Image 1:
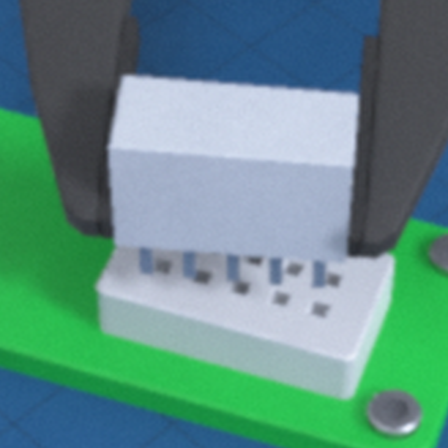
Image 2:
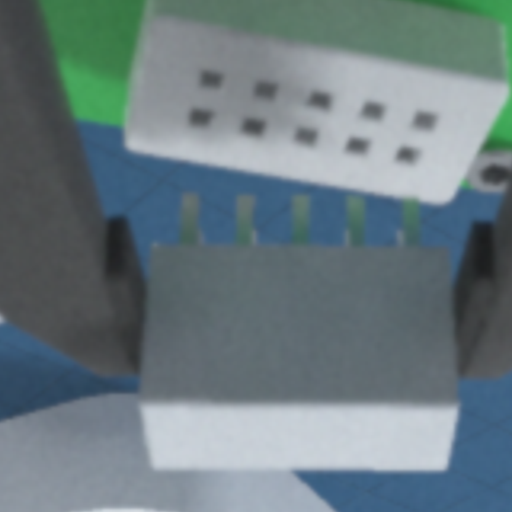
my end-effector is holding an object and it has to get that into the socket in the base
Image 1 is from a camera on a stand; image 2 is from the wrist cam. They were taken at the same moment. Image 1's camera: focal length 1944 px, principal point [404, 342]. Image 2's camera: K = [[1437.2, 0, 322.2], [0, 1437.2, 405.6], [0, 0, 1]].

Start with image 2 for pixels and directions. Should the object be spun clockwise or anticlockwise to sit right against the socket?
clockwise
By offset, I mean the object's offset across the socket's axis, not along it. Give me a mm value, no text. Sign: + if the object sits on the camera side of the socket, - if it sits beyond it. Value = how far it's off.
-5
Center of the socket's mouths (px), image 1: [247, 271]
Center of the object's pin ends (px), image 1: [235, 260]
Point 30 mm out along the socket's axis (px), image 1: [249, 99]
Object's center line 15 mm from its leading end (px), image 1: [235, 174]
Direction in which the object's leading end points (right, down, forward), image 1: [-0.07, 0.62, 0.78]
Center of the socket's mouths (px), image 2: [312, 120]
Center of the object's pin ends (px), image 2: [300, 217]
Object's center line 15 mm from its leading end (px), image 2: [299, 351]
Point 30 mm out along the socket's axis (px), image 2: [311, 391]
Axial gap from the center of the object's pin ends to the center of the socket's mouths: 8 mm
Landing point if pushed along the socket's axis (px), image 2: [301, 154]
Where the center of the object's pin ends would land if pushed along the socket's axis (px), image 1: [235, 301]
